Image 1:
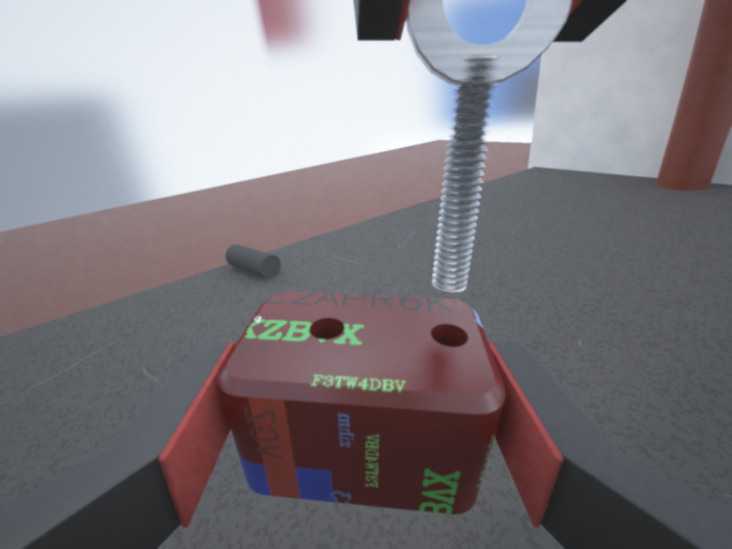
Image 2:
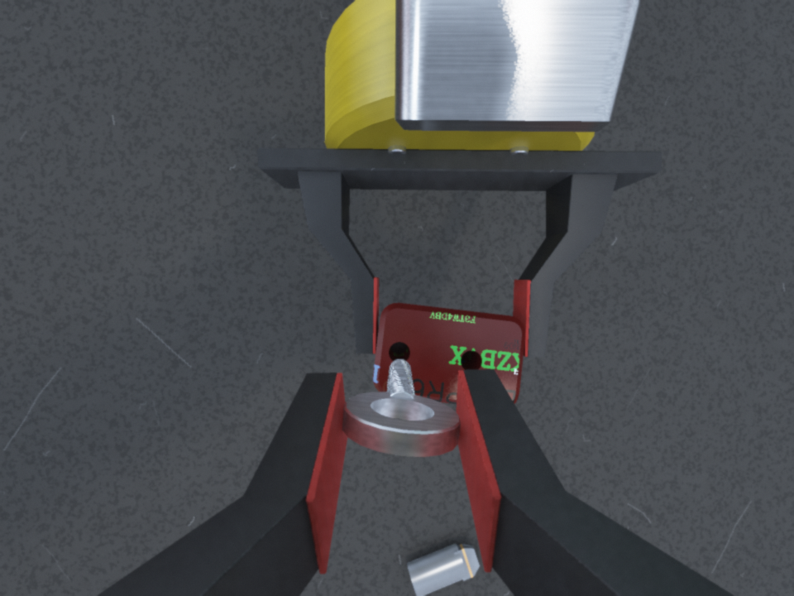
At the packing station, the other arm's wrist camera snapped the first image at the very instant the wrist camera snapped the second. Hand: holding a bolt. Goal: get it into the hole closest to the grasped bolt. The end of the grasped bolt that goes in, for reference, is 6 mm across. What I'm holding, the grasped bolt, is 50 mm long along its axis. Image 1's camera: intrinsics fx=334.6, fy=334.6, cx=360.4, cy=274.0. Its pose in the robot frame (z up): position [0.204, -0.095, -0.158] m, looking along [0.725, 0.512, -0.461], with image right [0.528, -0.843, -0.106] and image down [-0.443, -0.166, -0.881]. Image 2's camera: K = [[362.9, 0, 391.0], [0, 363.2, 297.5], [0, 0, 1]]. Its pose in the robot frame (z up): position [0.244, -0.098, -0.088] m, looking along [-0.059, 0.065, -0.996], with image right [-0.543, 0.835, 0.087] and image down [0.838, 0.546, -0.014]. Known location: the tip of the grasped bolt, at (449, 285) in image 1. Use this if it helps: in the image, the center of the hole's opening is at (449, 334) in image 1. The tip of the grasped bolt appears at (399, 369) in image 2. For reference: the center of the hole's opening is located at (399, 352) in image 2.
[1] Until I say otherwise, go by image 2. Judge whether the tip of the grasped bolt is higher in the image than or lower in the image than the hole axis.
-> lower
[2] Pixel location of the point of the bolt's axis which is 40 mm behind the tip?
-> (401, 419)
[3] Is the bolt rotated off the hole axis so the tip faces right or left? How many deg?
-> 0°
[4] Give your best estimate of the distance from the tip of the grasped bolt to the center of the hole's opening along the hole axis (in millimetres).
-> 7.8 mm
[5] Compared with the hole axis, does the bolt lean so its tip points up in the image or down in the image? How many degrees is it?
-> up, 3°
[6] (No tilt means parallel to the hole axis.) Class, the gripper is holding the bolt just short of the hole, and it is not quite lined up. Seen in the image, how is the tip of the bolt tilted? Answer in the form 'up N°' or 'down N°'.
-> up 3°
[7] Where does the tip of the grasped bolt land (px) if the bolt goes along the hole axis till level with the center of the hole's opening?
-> (399, 364)
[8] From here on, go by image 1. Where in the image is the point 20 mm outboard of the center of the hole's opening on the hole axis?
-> (465, 226)
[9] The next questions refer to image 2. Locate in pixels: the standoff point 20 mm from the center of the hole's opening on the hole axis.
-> (400, 362)
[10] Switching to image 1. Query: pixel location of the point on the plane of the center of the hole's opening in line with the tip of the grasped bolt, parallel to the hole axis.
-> (444, 322)
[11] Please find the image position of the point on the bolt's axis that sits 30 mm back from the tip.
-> (474, 87)
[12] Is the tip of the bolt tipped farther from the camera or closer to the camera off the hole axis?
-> closer
